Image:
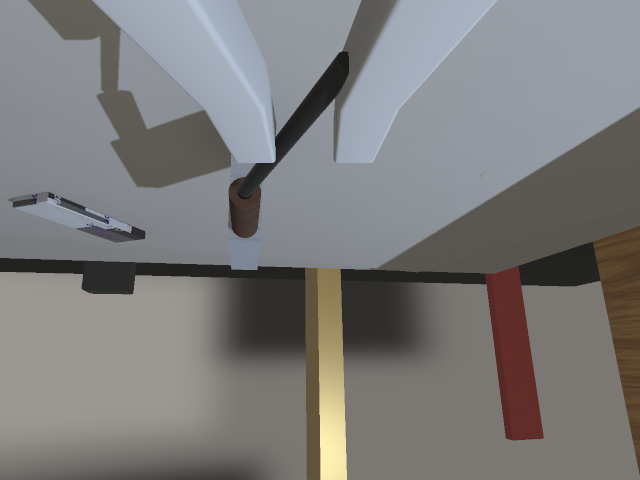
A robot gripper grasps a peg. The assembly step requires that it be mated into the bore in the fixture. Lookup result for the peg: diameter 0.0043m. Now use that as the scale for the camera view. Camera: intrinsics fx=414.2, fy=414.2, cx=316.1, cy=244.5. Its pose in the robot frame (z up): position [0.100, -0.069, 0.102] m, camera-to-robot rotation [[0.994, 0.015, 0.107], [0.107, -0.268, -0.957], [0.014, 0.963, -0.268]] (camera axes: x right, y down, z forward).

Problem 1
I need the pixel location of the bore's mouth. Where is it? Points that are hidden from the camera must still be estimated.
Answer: [244, 192]
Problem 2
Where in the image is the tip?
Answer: [244, 190]
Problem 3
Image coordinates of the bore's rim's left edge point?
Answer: [236, 191]
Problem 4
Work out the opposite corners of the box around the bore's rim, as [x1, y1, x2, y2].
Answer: [237, 184, 252, 199]
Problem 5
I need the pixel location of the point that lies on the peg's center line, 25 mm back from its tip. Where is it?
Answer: [275, 152]
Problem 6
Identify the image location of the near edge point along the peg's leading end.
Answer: [244, 197]
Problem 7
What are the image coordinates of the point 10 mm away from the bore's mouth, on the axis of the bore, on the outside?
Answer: [244, 177]
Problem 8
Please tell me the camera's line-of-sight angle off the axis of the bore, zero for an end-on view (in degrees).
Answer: 23
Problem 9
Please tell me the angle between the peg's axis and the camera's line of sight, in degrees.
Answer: 28
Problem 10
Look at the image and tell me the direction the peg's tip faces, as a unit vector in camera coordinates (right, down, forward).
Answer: [-0.44, 0.25, 0.86]
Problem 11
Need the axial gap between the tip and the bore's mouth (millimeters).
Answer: 3.1
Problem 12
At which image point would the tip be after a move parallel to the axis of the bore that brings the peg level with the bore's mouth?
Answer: [244, 194]
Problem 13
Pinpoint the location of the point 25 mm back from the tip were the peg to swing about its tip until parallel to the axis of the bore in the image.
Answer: [244, 148]
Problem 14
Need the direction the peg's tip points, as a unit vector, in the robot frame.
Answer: [-0.34, -0.94, 0.00]
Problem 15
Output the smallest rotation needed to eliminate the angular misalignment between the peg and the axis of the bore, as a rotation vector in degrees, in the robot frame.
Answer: [0, 0, 17]
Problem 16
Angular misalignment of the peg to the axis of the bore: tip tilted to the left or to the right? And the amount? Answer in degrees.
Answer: 17 degrees left
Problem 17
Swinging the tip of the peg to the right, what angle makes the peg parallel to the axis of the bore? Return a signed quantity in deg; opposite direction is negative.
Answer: 17
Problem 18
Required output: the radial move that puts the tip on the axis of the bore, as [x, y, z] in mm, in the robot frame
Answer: [0.0, 0.0, -0.8]
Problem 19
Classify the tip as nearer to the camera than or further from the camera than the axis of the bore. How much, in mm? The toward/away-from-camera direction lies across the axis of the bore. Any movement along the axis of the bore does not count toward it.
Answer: 0.8 mm nearer
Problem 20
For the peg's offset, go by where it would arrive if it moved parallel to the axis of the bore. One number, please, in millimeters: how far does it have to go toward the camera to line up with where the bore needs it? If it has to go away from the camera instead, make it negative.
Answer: -0.8 mm
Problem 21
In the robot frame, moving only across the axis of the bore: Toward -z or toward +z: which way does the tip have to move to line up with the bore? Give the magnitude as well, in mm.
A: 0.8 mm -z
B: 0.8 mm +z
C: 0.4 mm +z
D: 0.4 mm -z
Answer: A
